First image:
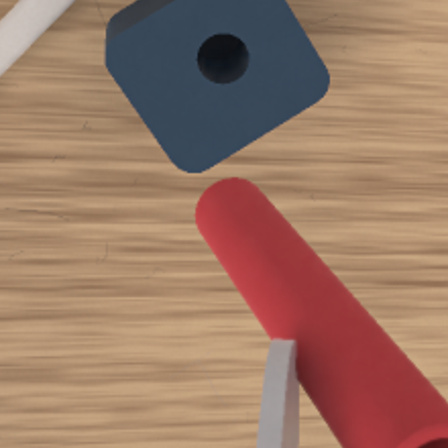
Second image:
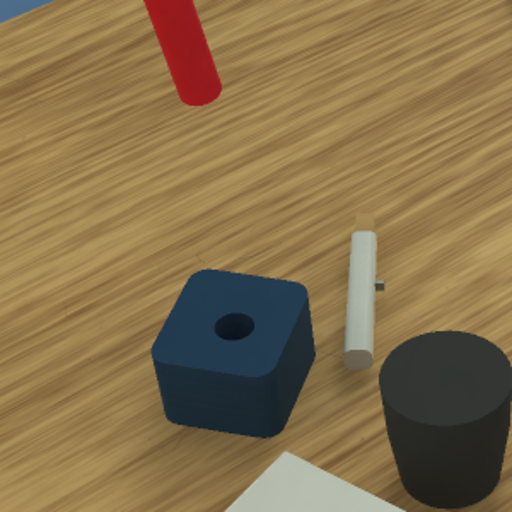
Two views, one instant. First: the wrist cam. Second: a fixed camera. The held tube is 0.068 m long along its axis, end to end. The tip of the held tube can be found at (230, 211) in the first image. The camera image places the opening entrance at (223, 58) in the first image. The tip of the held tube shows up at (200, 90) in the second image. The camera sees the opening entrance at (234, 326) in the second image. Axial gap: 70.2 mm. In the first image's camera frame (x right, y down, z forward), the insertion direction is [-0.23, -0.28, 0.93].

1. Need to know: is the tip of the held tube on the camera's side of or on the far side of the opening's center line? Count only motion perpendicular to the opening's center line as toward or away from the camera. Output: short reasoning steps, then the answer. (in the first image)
The first image: tip at (230, 211), opening at (223, 58)
The second image: tip at (200, 90), opening at (234, 326)
Let g be the gap along the axis, d the offset away from the first image's camera, and s the offset to the right in the first image
s ≈ -6.5 mm
In the first image it looks 20.9 mm out along the axis: 0.25 g + 0.97 d + 0.06 s = 20.9
In the second image it looks 56.5 mm out along the axis: 0.74 g + 0.44 d - 0.51 s = 56.5
Solving: g = 69.5 mm, d = 4.0 mm
Answer: far side
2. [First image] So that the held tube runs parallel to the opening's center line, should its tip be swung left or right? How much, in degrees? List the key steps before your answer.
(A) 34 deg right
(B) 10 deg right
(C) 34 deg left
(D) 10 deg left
Tip at (230, 211)
50 mm back along its center line: (360, 381)
If it were straight, that would be at (278, 398)
The difference has a component of 83.2 px right
At about 9.99 px/mm, that's 83.2 / 9.99 = 8.3 mm
Its rear end leans asin(8.3 / 50) = 10° that way, so its tip points left
Answer: B
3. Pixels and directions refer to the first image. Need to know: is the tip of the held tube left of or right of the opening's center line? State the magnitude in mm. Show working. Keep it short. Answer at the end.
Tip at (230, 211), opening at (223, 58)
Gap along the axis ≈ 70.2 mm
Pushed straight in, it lands at (197, 84)
Its miss has a component of 32.1 px left
Scale that way ≈ 4.95 px/mm
Offset = 32.1 / 4.95 = 6.5 mm
Answer: 6.5 mm left
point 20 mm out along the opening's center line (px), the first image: (232, 84)
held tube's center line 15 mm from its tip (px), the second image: (183, 42)
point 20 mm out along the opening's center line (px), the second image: (224, 270)
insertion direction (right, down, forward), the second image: [-0.01, 0.69, 0.73]
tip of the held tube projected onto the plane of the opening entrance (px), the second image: (237, 307)
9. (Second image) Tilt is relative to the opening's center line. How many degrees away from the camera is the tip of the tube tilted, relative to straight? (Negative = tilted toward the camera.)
6°
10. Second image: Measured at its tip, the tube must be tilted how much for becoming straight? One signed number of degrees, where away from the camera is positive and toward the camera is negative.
-6°
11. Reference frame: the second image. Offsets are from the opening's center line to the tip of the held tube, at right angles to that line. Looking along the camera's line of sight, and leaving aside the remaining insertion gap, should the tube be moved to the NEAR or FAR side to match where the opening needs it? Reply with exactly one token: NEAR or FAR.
NEAR
